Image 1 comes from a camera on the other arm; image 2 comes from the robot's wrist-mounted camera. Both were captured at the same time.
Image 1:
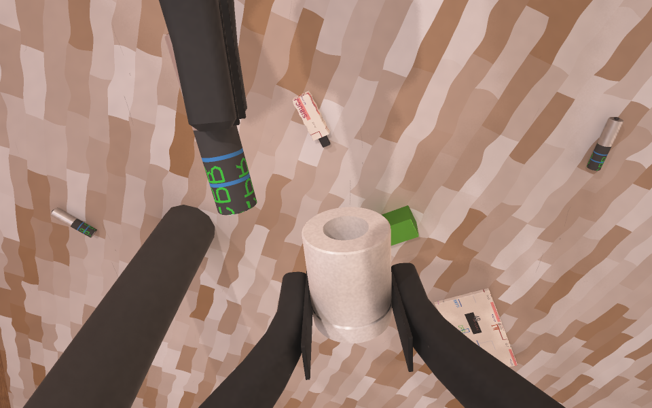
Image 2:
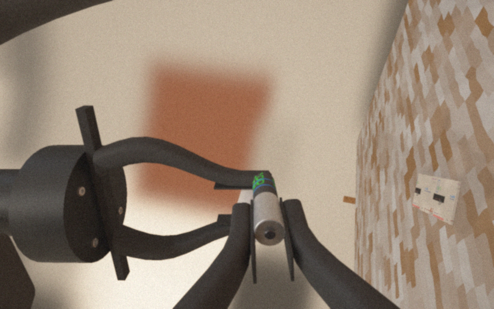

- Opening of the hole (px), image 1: x=345, y=227
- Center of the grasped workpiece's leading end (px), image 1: x=238, y=208
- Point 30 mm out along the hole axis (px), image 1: x=337, y=113
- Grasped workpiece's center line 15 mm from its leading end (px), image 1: x=222, y=153
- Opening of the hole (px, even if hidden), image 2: x=253, y=224
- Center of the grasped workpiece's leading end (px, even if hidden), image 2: x=263, y=182
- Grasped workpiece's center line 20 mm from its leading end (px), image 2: x=265, y=201
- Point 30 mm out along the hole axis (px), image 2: x=245, y=265
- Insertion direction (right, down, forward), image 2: [0.13, -0.38, 0.92]
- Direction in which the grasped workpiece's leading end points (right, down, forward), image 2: [0.00, -0.29, 0.96]
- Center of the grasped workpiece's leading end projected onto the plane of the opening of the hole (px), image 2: x=264, y=177
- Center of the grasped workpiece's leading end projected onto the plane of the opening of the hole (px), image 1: x=241, y=225

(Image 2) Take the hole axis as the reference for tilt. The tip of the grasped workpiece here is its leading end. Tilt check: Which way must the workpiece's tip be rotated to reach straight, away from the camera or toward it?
The tip must be rotated 7° toward the camera.

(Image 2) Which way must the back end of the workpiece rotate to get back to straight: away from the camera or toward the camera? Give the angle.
Away from the camera, 7°

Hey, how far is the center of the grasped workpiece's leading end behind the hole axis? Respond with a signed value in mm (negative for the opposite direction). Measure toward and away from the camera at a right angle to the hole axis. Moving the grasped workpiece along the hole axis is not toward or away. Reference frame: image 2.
-28.8

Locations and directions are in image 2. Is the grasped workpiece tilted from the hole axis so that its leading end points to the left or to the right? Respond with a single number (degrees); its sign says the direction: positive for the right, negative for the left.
-6

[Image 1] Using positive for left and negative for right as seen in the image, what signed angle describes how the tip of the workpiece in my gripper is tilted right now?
-5°

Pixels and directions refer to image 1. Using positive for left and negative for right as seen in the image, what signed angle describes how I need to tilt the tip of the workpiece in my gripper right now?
5°
